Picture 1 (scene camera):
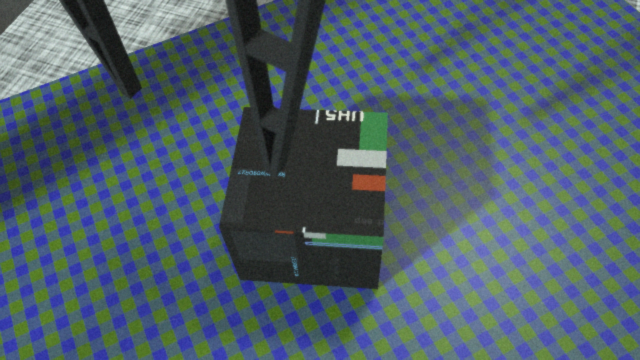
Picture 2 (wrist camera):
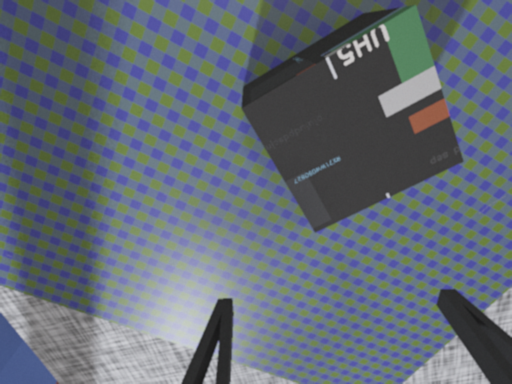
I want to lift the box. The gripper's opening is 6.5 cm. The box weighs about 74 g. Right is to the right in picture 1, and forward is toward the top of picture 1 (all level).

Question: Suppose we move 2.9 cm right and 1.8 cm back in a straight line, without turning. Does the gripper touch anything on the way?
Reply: No
